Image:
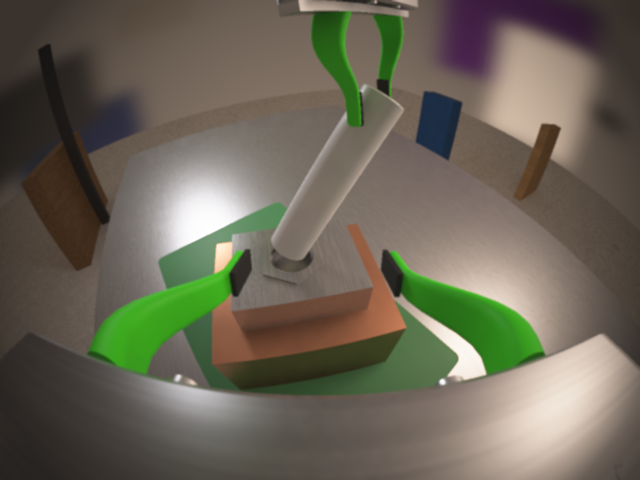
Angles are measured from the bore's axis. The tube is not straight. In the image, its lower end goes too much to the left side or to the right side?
left
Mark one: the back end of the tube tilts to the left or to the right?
right
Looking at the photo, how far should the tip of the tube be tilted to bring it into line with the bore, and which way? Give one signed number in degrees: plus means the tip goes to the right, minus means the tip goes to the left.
31.0°
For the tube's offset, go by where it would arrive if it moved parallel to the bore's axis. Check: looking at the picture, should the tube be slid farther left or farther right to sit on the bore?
Farther right
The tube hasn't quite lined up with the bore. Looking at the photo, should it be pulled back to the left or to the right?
It should be pulled back to the right.
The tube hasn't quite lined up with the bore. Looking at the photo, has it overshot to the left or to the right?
It has overshot to the left.
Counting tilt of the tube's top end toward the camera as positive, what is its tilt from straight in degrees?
-4.7°
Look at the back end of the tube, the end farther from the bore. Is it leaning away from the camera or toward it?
Away
